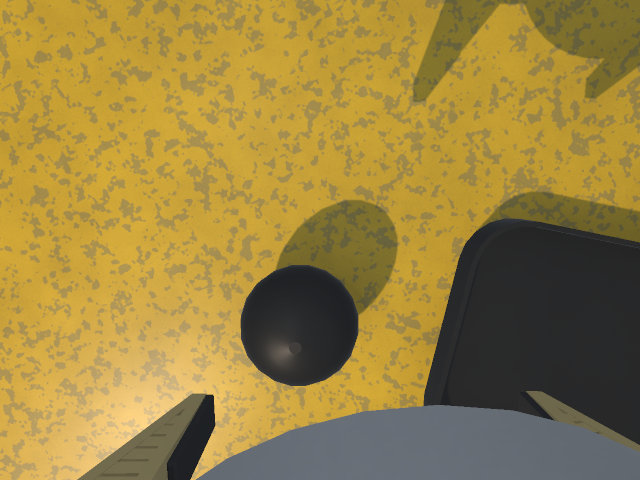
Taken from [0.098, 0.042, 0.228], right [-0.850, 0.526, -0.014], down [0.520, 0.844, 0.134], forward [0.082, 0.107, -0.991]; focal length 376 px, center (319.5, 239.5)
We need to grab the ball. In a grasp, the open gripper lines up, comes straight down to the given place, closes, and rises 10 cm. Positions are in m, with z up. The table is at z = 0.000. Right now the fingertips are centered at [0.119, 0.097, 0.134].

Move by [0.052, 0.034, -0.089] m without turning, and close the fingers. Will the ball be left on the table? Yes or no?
Yes

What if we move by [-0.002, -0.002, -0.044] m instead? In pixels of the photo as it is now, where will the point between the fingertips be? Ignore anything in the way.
[354, 335]

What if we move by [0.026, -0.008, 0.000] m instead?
[269, 431]

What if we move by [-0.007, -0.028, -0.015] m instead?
[332, 292]

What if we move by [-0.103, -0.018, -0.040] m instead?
[580, 156]
